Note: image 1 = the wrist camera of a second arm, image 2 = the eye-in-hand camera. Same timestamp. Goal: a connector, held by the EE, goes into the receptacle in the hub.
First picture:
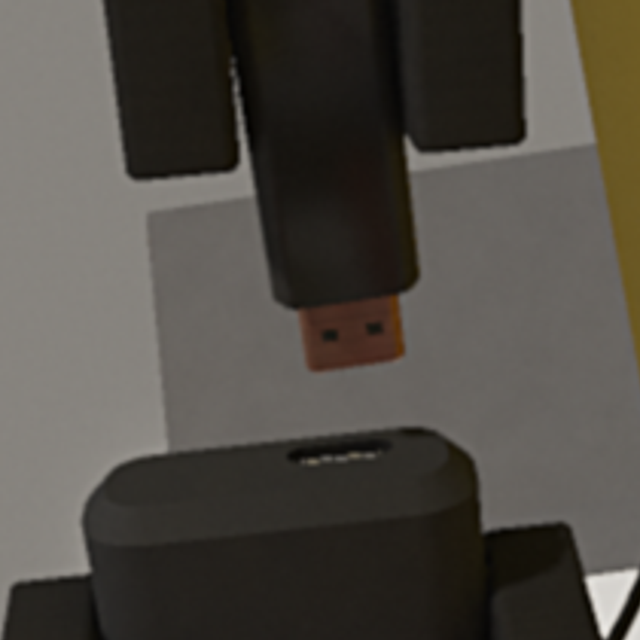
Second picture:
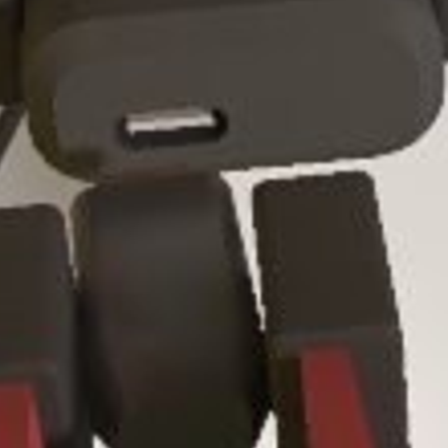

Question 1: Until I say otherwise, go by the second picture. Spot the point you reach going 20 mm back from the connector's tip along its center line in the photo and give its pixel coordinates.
(167,310)

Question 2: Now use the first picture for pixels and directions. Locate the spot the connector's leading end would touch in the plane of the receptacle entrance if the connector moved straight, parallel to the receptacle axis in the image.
(365,447)

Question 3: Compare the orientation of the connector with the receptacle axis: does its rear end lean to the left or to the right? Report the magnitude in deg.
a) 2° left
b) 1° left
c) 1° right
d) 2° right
a

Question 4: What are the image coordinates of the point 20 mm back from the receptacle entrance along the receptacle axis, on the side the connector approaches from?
(313,219)

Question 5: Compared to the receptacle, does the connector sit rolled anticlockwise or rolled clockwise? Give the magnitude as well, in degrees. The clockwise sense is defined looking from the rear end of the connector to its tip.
2° anticlockwise

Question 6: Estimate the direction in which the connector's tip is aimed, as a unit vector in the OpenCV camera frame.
[0.12, 0.83, 0.55]

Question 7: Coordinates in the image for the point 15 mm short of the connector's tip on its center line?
(332,188)

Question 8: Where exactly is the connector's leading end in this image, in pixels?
(356,362)

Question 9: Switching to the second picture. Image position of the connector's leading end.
(147,182)

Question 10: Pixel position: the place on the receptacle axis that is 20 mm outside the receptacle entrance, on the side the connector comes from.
(185,267)

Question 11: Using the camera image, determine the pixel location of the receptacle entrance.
(171,128)

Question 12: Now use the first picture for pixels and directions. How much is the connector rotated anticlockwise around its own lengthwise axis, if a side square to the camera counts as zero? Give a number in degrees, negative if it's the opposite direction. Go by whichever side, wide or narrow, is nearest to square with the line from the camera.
2

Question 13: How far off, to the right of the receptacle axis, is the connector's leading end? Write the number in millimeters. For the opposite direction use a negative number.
2

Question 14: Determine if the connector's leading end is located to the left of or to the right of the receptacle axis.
Right

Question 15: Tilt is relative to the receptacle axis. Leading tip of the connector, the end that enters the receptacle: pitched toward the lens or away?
Away

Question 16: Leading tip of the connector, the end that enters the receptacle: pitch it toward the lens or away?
Toward the lens

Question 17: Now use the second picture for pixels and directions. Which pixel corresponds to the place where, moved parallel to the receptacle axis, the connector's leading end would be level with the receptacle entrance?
(143,131)

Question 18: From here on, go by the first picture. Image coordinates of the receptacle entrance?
(339,450)
